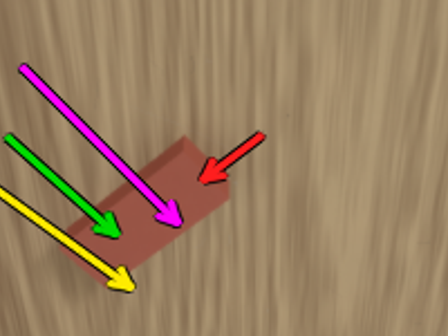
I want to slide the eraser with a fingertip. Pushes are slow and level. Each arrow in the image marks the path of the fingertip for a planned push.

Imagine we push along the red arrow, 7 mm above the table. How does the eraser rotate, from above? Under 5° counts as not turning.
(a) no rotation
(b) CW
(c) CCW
a
